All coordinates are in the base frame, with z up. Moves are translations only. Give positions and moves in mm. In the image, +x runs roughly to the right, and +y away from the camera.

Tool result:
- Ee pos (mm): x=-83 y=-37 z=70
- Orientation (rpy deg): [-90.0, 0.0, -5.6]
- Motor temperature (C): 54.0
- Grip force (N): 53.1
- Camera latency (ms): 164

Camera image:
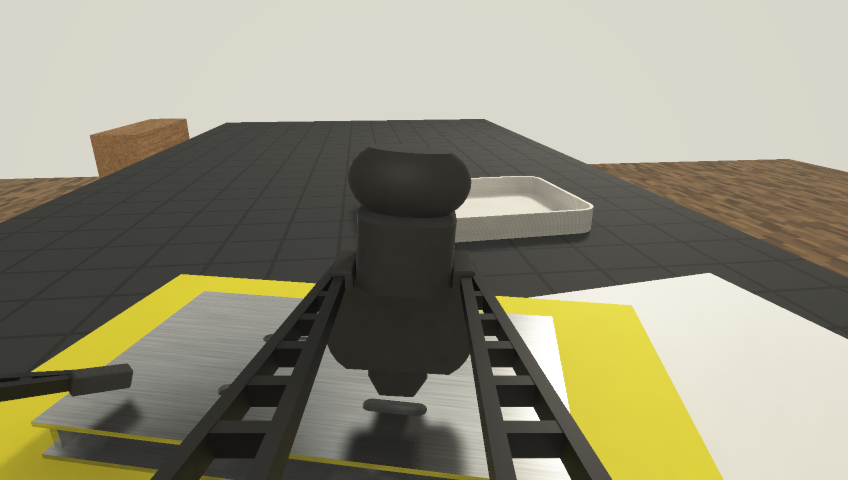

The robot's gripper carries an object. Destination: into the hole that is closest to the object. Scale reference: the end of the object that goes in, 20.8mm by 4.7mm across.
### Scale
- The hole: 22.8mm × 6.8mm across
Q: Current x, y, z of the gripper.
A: x=-83 y=-37 z=70
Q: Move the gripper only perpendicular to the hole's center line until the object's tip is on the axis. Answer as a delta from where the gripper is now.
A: x=-1 y=-4 z=0
